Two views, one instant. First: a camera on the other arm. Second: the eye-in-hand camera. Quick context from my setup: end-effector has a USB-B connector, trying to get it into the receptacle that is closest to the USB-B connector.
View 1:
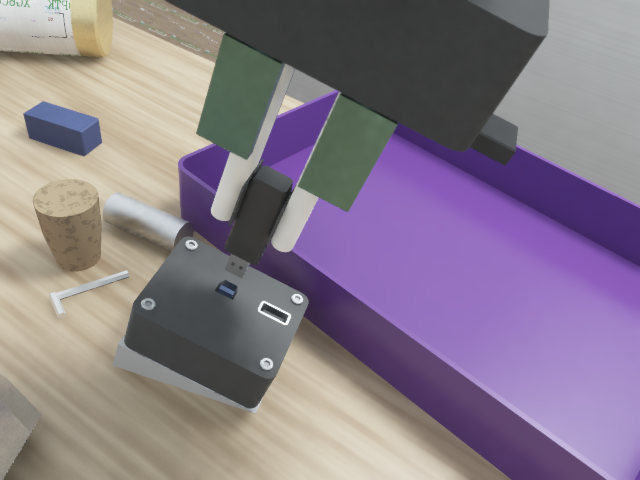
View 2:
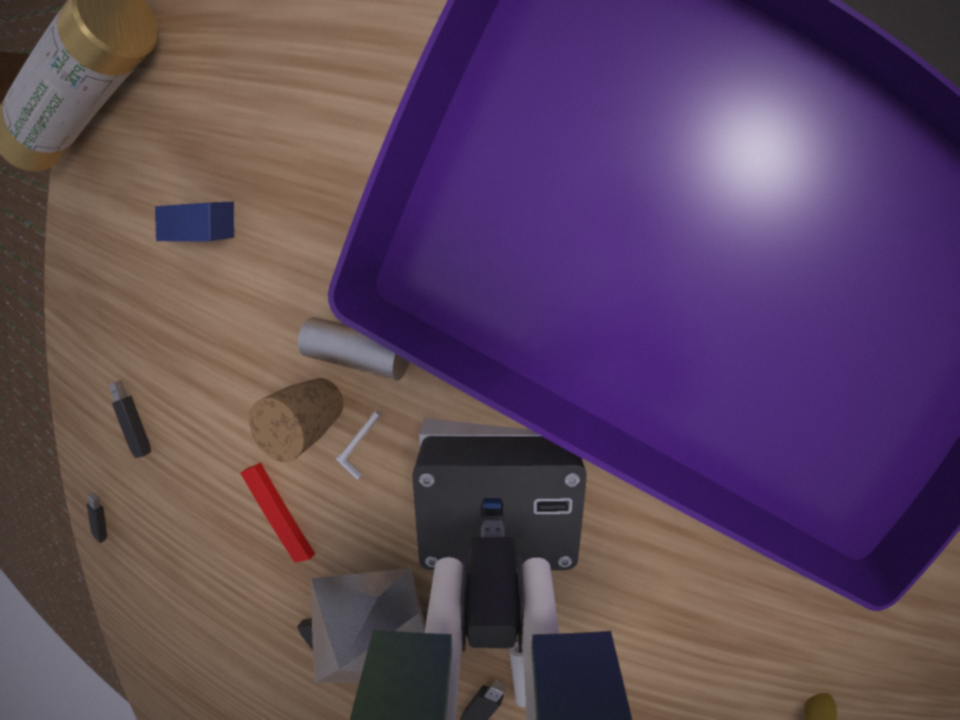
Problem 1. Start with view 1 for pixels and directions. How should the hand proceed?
It's lined up and straight, so guide it straight in.
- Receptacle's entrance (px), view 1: (227,288)
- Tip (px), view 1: (236,268)
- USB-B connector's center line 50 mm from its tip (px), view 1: (272,182)
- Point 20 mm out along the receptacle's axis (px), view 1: (239,259)
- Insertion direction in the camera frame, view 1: [-0.35, 0.65, 0.68]
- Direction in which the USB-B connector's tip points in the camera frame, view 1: [-0.35, 0.65, 0.68]
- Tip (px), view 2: (492,528)
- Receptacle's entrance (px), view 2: (492,506)
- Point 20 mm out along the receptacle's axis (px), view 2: (491,538)
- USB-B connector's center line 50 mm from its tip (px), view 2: (492,632)
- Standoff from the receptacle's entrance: 0.0142 m
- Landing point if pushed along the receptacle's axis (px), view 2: (492,506)
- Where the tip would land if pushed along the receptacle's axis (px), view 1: (228,289)
